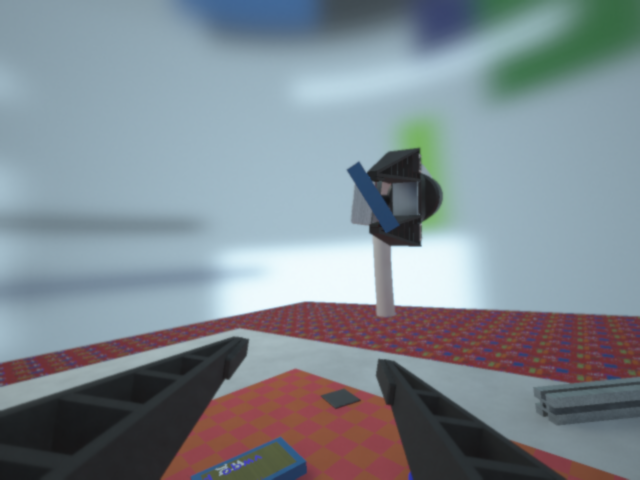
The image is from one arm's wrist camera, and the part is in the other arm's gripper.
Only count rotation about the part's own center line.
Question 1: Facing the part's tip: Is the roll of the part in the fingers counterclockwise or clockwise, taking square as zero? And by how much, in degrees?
counterclockwise, 30°

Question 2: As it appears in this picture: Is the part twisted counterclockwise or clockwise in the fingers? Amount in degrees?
counterclockwise, 30°

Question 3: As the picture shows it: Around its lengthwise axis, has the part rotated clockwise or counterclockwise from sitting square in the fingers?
counterclockwise
